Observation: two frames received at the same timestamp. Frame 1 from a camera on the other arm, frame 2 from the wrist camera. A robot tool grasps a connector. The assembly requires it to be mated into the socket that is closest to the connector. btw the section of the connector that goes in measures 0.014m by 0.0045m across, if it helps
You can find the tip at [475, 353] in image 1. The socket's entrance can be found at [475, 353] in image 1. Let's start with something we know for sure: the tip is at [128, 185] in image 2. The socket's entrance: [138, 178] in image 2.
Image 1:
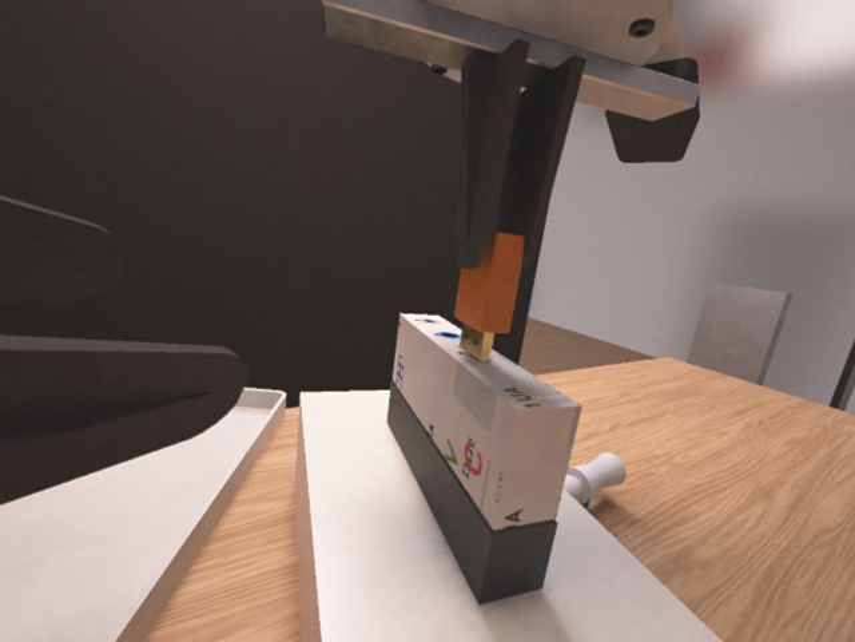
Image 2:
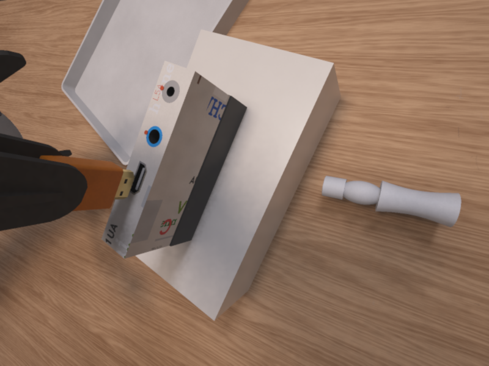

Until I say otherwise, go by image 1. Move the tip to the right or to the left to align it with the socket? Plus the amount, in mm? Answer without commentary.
0.1 mm right
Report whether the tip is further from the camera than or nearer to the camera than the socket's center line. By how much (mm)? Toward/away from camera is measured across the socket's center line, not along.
5.6 mm nearer
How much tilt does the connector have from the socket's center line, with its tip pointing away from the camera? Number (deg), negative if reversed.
0
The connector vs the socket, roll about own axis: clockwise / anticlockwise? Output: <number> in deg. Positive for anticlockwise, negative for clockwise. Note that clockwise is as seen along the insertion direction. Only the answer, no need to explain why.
0
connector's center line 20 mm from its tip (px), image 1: [486, 288]
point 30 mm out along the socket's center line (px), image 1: [491, 260]
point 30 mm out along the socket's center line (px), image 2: [72, 175]
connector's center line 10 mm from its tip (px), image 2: [109, 185]
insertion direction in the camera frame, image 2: [0.42, 0.02, 0.91]
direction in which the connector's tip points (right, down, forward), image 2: [0.42, 0.02, 0.91]
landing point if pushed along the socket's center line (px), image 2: [131, 185]
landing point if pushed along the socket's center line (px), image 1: [474, 358]
